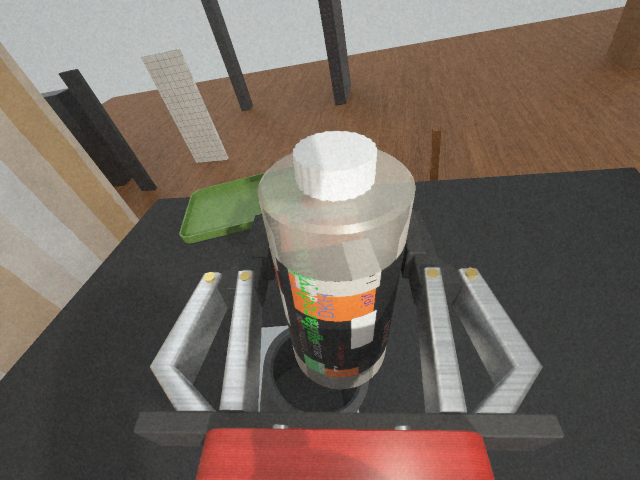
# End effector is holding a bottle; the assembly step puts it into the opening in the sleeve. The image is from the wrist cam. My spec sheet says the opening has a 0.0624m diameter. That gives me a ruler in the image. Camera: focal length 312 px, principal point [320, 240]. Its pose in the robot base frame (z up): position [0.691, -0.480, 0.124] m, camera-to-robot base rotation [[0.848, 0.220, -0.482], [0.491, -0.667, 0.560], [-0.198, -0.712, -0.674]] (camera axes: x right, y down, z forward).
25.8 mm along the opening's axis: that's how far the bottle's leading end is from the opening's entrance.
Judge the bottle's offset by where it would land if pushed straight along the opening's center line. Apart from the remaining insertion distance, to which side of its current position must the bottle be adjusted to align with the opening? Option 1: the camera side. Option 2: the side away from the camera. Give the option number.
1

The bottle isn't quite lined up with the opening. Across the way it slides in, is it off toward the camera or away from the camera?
away

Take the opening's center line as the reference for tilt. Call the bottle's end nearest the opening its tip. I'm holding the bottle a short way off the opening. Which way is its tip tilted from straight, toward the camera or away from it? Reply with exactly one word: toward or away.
away

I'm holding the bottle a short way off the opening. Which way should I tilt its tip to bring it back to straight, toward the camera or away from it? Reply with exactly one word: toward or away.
toward

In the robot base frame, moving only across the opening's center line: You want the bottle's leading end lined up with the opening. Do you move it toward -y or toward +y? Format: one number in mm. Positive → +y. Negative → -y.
-8.2

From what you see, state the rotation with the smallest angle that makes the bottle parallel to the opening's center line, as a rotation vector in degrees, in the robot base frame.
[-10, 8, 1]

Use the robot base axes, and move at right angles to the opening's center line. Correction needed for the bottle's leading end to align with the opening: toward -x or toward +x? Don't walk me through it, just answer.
-x

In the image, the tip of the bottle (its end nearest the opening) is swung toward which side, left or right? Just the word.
right

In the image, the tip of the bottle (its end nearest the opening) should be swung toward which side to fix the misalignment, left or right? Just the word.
left

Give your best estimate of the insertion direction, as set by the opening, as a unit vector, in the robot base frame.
[-0.26, -0.24, -0.93]

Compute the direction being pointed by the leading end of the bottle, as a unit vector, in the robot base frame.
[-0.12, -0.07, -0.99]
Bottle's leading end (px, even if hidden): [339, 343]
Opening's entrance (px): [317, 366]
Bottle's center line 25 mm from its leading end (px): [338, 323]
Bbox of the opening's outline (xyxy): [273, 329, 359, 413]
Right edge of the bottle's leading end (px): [381, 355]
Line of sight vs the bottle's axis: 28°
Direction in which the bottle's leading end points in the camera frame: [0.05, 0.72, 0.69]
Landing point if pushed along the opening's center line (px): [332, 363]
